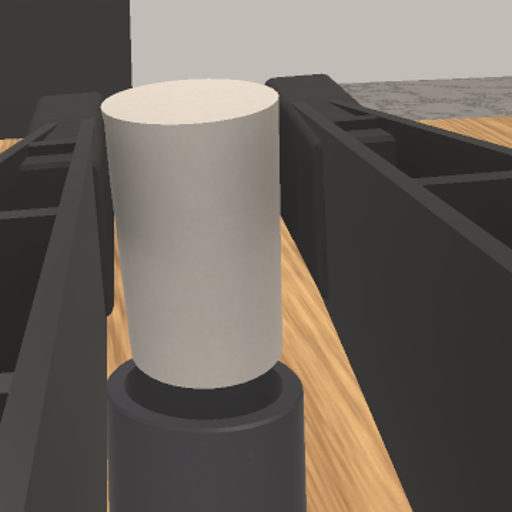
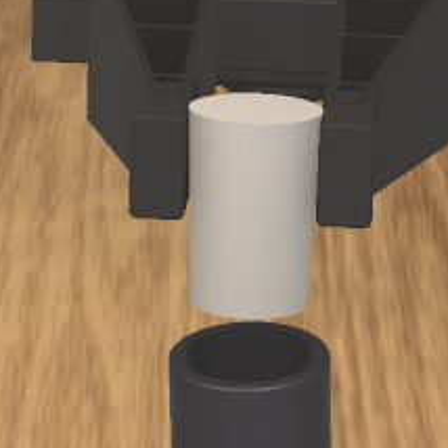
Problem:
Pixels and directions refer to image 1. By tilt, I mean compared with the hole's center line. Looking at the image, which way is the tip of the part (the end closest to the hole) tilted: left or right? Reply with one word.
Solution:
right
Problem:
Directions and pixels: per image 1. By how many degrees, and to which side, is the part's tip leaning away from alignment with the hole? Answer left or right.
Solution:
2 degrees, right
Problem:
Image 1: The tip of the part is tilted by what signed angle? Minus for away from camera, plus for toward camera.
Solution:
-8°
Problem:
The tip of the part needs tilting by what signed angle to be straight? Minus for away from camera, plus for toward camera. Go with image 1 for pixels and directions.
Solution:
+8°
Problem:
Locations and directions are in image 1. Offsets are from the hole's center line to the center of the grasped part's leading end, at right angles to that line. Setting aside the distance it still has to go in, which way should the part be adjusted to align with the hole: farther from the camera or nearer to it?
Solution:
Farther
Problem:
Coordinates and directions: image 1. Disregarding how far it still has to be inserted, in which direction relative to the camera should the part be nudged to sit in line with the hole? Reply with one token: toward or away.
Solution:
away
